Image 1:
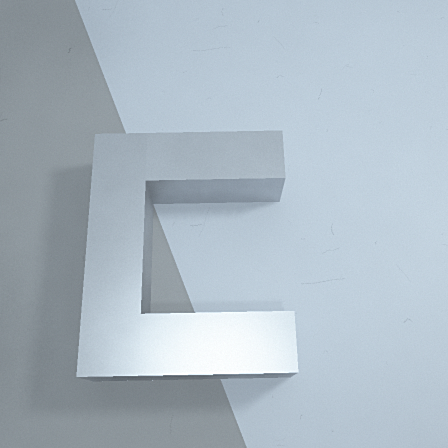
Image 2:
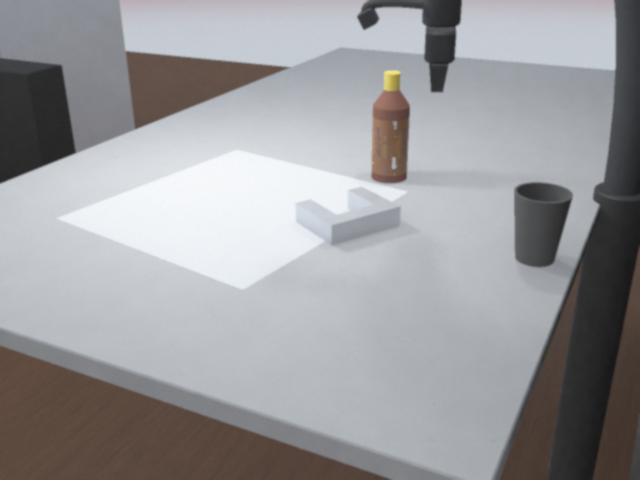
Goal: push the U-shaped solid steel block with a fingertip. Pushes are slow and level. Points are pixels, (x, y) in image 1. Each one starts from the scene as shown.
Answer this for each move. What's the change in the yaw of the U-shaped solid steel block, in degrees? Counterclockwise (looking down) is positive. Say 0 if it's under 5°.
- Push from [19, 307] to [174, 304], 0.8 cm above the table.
33
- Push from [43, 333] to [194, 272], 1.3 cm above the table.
34
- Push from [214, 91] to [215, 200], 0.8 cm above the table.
-17
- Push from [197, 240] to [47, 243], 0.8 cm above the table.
27
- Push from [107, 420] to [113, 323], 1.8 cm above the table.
-14
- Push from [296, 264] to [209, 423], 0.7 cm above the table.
-41
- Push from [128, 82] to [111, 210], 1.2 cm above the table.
18
